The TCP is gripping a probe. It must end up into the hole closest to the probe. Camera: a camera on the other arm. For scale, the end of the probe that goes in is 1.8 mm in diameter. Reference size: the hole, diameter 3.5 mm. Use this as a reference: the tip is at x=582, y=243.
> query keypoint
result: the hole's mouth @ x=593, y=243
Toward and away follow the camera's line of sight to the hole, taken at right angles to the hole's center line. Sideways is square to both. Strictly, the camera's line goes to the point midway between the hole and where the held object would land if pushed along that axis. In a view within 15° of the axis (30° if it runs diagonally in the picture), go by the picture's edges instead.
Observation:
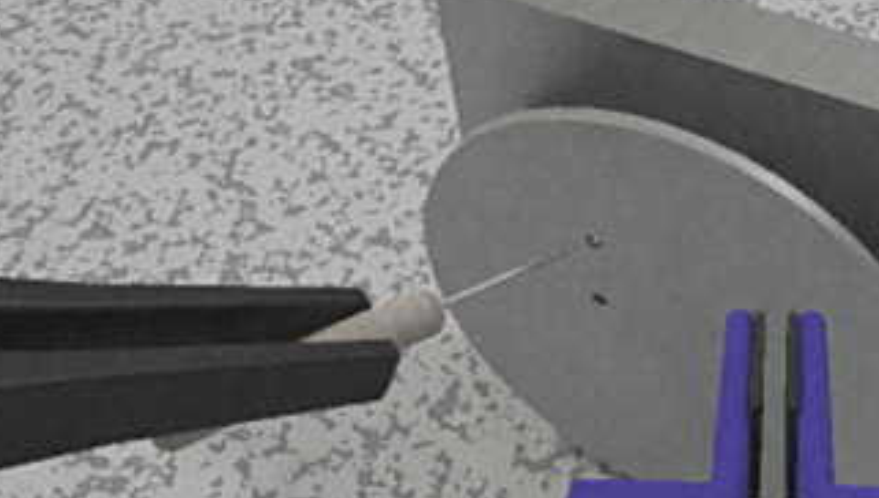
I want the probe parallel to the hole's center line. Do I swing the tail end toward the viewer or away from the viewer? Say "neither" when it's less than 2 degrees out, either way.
toward
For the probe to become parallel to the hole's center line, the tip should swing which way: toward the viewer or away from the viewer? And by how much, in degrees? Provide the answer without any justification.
away, 18 degrees
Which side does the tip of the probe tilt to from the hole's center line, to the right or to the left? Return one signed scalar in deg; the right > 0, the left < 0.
29
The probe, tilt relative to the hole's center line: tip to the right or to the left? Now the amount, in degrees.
right, 29 degrees
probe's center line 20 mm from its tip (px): x=488, y=285
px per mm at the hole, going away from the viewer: 2.9
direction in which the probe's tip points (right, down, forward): [0.85, -0.40, 0.33]
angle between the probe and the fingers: 29 degrees
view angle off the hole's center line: 55 degrees
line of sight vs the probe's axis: 76 degrees
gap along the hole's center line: 2.8 mm
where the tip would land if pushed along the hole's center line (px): x=589, y=233
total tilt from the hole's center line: 34 degrees
